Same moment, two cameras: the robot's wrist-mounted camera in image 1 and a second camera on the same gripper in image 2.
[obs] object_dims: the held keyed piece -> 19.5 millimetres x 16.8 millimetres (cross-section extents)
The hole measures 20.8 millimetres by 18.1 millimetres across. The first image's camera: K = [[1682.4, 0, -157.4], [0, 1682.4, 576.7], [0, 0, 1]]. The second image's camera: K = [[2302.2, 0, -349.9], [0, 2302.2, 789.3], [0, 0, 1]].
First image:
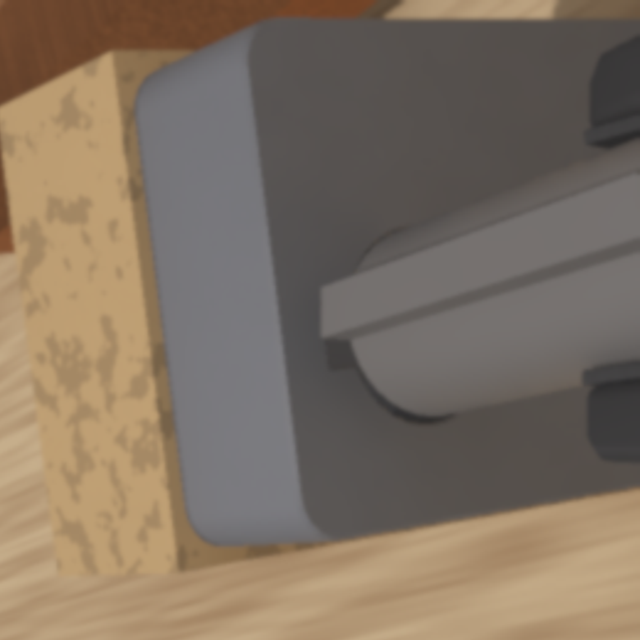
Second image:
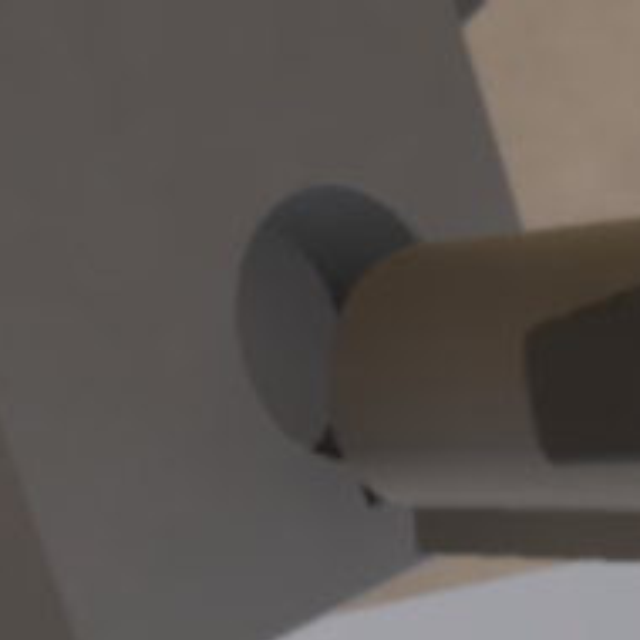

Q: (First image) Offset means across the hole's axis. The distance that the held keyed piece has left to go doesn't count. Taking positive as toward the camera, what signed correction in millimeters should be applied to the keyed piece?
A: -5 mm
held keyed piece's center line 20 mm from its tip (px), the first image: (588, 273)
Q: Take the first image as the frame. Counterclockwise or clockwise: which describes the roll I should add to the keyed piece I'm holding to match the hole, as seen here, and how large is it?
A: Counterclockwise, 10°.
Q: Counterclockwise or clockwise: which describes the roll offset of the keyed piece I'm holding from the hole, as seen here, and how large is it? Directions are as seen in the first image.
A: Clockwise, 10°.
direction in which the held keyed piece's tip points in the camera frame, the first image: [-0.33, 0.05, 0.94]
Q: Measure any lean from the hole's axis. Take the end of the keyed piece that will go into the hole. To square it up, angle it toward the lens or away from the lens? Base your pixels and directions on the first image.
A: Toward the lens
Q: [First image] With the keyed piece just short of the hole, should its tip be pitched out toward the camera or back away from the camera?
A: Out toward the camera
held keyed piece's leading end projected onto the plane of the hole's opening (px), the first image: (385, 330)
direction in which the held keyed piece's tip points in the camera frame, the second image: [-0.43, -0.12, 0.89]
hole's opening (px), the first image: (423, 325)
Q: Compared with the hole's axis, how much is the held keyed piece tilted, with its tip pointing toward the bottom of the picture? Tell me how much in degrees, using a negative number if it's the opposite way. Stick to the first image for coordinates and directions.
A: 4
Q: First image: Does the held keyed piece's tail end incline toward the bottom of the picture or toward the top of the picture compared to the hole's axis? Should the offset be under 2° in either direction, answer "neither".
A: up
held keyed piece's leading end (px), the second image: (416, 377)
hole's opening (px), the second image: (345, 321)
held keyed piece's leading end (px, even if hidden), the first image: (421, 323)
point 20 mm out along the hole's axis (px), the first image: (606, 289)
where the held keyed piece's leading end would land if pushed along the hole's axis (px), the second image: (368, 388)
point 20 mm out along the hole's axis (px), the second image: (590, 255)
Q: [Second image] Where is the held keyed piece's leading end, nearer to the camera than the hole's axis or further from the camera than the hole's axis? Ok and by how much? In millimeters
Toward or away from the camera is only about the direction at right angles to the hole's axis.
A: further, 1 mm
